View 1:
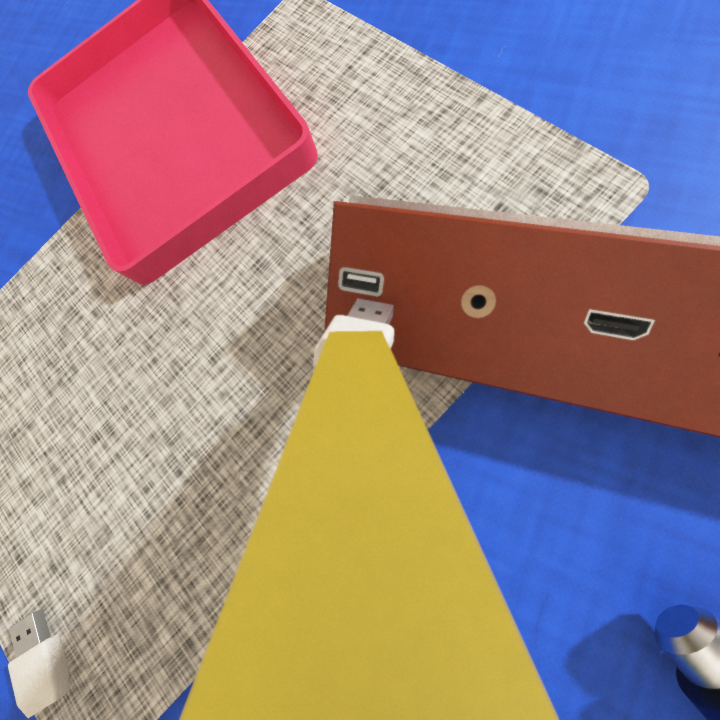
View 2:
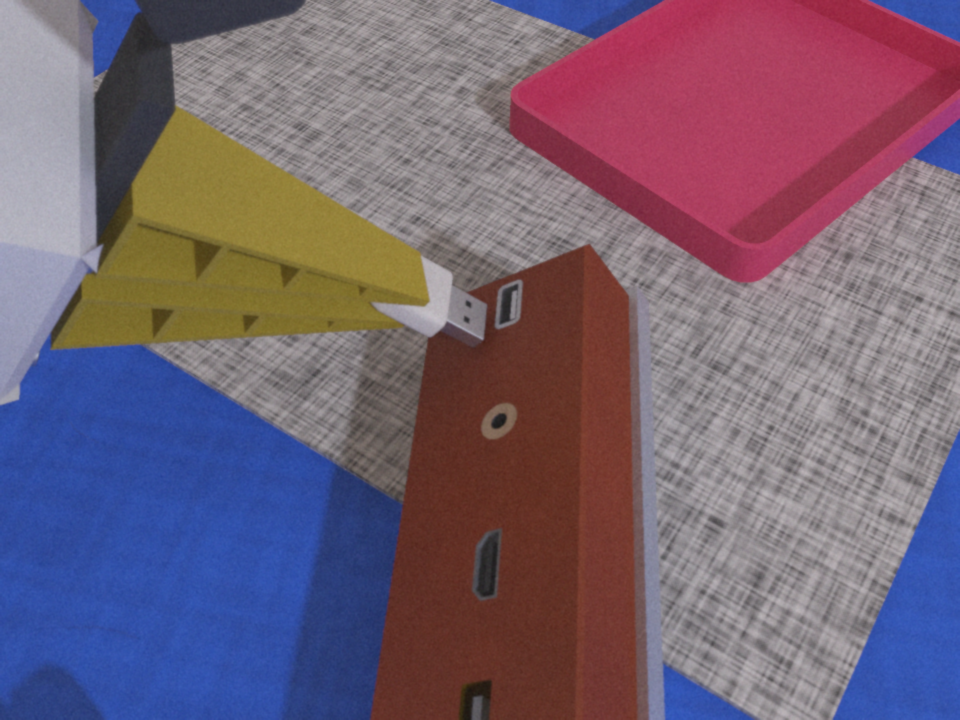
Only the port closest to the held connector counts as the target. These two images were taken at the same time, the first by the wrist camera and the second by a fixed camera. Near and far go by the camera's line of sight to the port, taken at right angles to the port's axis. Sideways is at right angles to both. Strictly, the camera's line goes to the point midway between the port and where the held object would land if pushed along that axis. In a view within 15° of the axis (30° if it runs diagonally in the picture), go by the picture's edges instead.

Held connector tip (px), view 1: (375, 307)
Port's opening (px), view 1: (360, 281)
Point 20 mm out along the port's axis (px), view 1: (339, 293)
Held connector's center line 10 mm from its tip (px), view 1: (365, 325)
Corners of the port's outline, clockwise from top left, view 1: (343, 270), (380, 276), (378, 292), (341, 286)
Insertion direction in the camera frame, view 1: [0.30, -0.36, 0.88]
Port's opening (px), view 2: (508, 304)
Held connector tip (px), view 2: (480, 326)
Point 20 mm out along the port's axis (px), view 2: (465, 254)
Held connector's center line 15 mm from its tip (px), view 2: (431, 299)
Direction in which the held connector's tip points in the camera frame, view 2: [0.81, 0.42, 0.42]
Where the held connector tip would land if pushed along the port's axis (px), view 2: (484, 330)
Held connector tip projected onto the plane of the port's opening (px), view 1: (376, 305)
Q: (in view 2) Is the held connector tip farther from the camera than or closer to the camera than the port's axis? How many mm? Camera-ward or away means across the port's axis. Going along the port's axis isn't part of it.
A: Closer, 1.5 mm
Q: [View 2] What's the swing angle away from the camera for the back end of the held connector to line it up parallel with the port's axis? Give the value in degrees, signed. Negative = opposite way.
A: -12
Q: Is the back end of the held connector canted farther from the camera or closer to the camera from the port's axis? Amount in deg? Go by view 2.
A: Farther, 12°
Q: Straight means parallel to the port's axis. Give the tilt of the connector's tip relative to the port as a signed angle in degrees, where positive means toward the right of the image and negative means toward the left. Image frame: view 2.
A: +17°
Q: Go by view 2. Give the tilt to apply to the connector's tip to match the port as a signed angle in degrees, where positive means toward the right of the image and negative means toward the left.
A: -17°
